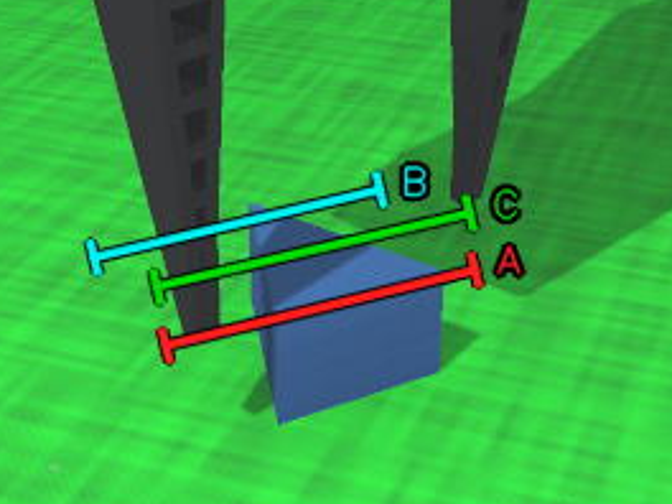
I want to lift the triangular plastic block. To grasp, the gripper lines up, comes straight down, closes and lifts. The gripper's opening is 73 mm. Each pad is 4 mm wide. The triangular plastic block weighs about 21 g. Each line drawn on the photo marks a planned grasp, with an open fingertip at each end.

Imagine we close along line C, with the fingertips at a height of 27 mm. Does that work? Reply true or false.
false
